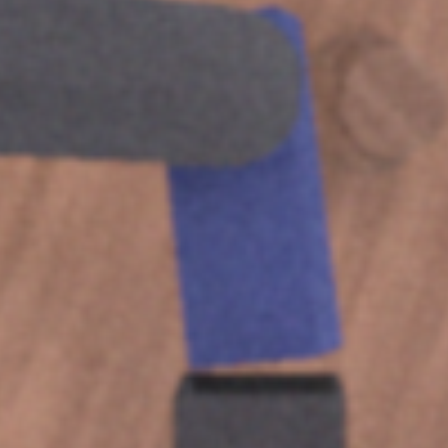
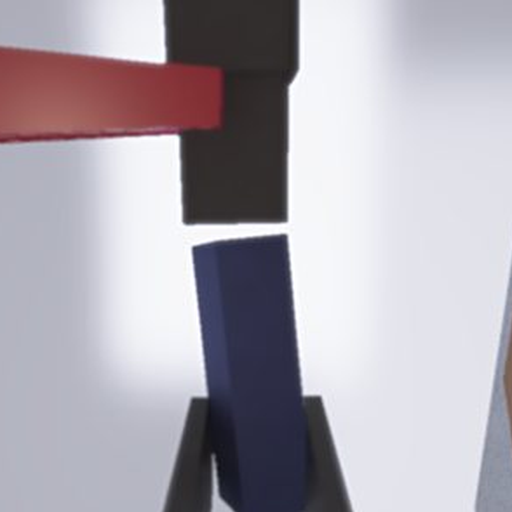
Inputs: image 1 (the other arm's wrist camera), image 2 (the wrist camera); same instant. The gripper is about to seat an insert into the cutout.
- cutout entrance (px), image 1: (260, 383)
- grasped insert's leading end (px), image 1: (267, 359)
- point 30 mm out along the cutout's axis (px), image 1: (260, 164)
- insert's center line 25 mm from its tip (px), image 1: (245, 178)
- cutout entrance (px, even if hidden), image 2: (236, 219)
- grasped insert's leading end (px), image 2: (236, 239)
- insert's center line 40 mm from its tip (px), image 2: (259, 466)
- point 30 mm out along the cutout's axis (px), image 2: (239, 391)
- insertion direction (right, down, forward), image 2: [-0.02, -0.95, -0.31]
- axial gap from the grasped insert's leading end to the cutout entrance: 3.3 mm
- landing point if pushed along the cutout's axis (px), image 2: (236, 219)
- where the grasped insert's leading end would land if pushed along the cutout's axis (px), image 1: (267, 383)
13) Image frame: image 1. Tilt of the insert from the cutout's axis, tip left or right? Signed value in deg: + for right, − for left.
7
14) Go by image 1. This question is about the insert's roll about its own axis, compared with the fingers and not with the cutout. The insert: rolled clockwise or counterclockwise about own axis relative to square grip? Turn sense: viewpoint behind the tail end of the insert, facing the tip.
clockwise
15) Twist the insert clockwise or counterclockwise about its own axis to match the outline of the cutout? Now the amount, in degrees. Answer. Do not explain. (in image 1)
counterclockwise, 17°
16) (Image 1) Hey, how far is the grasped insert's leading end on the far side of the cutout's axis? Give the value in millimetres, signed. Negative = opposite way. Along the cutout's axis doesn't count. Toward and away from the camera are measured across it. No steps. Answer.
-0.1
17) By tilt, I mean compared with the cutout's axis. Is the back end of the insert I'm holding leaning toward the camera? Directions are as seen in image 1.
No.
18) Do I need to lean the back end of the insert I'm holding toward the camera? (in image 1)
Yes.
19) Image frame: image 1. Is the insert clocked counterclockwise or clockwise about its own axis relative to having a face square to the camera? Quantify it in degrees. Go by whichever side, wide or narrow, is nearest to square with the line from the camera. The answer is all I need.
clockwise, 18°
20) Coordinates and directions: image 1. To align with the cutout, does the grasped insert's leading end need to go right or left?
left
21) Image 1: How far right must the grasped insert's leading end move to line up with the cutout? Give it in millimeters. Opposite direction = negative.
-1.0
